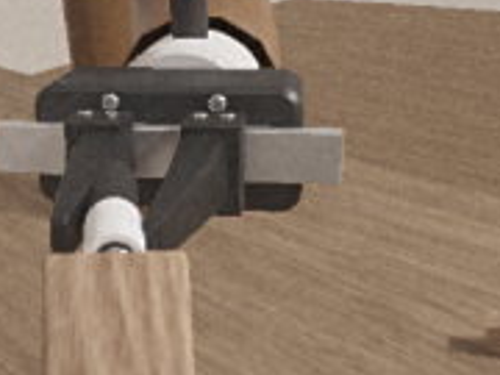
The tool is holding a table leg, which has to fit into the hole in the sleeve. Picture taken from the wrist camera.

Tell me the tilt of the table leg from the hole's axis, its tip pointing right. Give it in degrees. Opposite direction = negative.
0.0
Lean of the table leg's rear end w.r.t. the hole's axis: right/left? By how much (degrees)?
0.0 deg
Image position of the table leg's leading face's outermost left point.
(95, 267)
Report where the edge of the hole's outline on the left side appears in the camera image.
(92, 264)
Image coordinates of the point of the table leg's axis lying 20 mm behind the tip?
(116, 314)
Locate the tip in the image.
(115, 267)
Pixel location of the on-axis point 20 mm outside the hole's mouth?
(115, 306)
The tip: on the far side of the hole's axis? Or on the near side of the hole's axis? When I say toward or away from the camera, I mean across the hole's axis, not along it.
near side
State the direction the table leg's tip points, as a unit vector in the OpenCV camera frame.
[-0.02, -0.20, 0.98]
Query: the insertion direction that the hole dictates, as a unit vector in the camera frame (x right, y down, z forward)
[-0.02, -0.20, 0.98]
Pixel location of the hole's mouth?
(114, 264)
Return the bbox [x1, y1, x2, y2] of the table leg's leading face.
[95, 248, 135, 286]
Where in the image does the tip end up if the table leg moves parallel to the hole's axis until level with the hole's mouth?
(114, 239)
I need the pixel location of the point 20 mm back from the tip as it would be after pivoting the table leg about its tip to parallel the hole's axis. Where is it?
(116, 314)
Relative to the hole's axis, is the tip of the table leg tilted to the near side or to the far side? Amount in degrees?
0.0 deg
